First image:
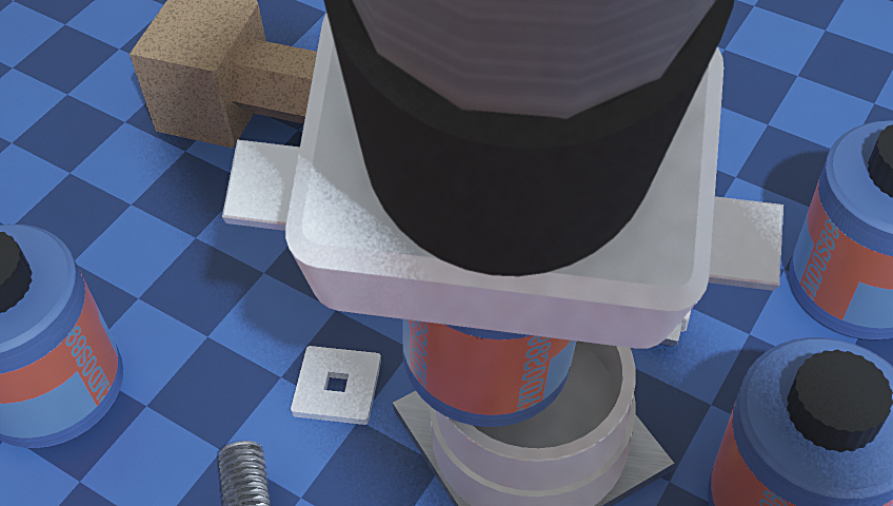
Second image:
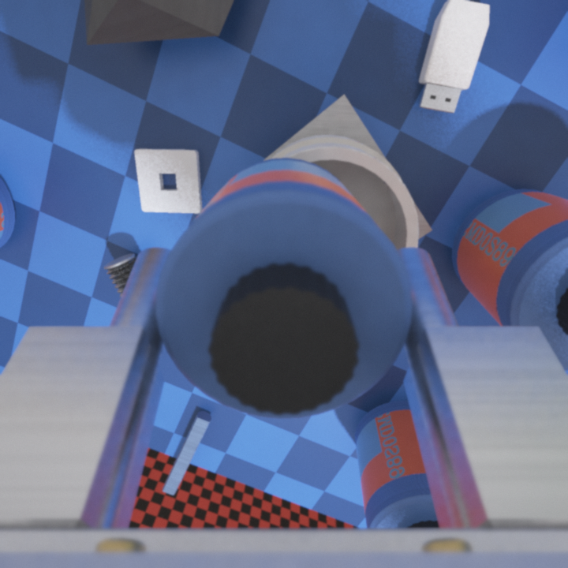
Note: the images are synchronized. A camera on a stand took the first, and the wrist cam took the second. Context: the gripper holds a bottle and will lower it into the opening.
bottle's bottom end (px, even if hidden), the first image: (486, 355)
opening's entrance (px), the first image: (533, 368)
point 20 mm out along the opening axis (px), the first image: (535, 334)
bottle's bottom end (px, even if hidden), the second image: (283, 236)
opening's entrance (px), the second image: (326, 241)
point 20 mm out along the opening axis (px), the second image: (329, 260)
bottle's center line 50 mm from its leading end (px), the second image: (283, 294)
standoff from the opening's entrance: 0.0018 m
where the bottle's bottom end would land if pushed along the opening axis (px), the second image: (284, 234)
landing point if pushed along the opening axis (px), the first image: (486, 358)

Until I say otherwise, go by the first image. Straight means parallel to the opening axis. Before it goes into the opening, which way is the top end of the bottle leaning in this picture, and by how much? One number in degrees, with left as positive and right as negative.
-4°

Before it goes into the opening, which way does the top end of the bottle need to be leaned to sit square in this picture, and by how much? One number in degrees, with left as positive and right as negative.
4°

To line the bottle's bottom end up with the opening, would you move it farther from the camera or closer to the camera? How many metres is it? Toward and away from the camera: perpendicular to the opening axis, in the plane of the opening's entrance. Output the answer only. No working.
closer, 0.0035 m

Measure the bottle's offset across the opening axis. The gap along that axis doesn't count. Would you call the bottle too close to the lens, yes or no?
No

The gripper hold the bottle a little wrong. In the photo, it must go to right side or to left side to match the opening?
Right side

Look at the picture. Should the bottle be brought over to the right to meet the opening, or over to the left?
right

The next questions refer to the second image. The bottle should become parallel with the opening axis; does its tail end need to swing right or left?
left
